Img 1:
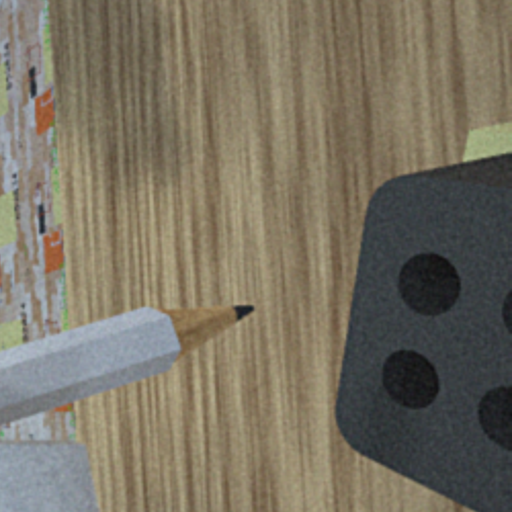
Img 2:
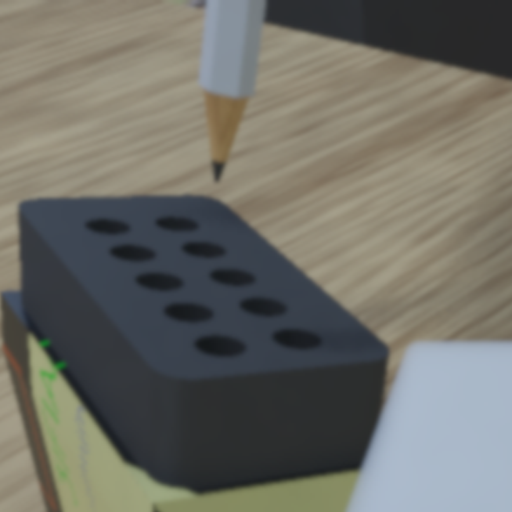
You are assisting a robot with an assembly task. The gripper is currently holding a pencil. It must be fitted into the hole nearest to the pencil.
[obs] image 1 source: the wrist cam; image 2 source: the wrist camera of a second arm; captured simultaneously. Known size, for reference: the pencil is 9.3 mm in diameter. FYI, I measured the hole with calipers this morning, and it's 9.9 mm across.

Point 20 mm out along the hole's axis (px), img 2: [225, 244]
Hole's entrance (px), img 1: [428, 284]
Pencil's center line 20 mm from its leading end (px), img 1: [132, 346]
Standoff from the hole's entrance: 32.0 mm
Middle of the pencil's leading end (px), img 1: [252, 308]
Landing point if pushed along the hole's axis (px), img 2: [208, 349]
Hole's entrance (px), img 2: [220, 345]
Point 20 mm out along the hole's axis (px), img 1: [324, 311]
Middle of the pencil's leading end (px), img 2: [216, 181]
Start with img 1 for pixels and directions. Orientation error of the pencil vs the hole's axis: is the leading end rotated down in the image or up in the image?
Up
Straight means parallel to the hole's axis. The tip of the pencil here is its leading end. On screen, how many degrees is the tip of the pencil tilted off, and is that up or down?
3°, up
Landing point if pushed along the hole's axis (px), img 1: [423, 265]
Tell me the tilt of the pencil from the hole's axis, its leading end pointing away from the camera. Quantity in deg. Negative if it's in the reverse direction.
-2
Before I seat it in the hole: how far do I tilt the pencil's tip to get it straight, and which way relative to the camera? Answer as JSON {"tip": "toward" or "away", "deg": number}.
{"tip": "away", "deg": 2}
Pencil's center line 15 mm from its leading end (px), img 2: [226, 94]
